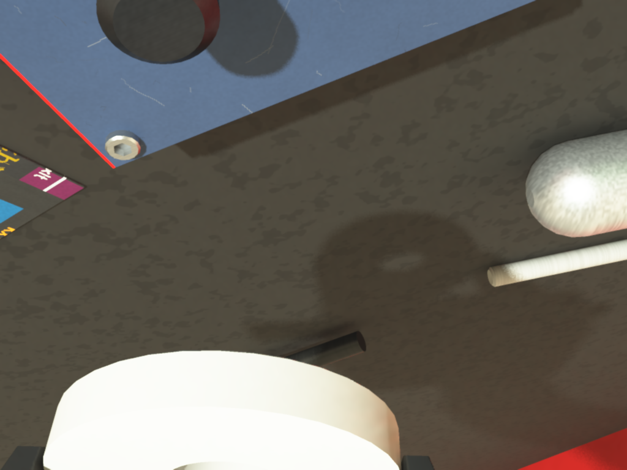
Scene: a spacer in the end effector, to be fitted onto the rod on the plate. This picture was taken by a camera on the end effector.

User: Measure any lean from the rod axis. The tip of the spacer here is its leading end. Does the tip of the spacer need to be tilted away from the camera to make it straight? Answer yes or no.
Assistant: no
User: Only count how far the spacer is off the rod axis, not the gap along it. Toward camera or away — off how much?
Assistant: 45.0 mm away from the camera.
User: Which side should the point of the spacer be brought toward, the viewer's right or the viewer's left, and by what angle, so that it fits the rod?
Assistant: The viewer's left, 9°
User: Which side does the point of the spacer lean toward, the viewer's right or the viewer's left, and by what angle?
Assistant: The viewer's right, 9°
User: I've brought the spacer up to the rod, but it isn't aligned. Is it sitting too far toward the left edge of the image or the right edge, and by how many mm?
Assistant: The right edge, 6.9 mm
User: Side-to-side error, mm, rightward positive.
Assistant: 6.9 mm
